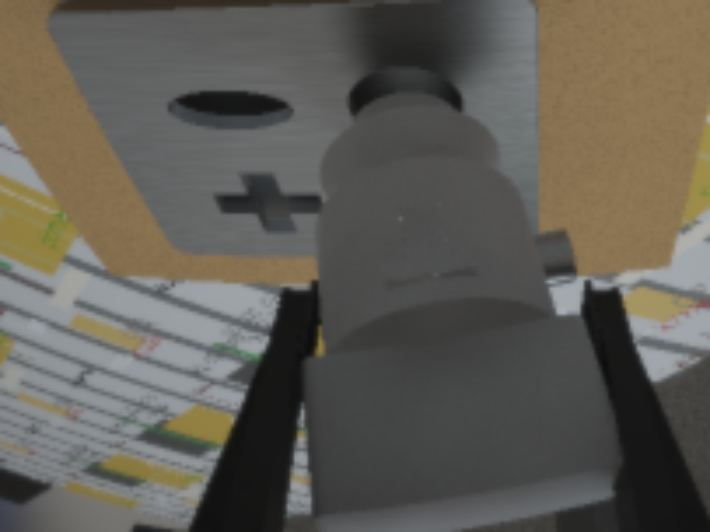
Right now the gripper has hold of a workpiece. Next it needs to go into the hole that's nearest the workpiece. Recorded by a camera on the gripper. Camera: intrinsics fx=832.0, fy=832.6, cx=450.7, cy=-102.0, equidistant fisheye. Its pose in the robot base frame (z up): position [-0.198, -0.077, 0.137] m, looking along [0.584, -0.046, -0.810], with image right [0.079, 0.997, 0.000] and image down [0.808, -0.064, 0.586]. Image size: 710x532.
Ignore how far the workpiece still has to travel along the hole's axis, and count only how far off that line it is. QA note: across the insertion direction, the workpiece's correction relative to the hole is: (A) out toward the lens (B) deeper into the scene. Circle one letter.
B
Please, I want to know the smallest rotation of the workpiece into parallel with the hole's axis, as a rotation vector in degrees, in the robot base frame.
[10, 5, 0]
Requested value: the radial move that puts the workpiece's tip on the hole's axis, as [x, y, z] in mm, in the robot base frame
[2.0, -0.3, 0.0]
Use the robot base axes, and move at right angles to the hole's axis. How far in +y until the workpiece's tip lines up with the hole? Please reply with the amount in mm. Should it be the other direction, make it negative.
-0.3
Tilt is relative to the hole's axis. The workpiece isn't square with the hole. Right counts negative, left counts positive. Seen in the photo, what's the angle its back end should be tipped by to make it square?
9°
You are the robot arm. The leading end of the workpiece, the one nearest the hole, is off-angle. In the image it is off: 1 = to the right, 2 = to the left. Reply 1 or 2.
2
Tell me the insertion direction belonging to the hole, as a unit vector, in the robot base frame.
[0.00, 0.00, -1.00]
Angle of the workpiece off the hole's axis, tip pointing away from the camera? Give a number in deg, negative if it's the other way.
7
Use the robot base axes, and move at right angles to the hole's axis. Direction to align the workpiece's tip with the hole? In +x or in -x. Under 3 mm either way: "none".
none
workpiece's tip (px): [404, 133]
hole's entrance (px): [405, 106]
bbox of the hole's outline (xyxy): [347, 67, 463, 141]
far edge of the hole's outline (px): [404, 141]
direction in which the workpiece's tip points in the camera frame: [-0.16, -0.49, 0.86]
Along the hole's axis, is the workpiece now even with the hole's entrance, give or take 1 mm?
no
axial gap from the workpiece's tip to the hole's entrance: 9.0 mm
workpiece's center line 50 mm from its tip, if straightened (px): [394, 362]
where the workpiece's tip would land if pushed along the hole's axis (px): [405, 100]
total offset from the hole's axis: 2.1 mm
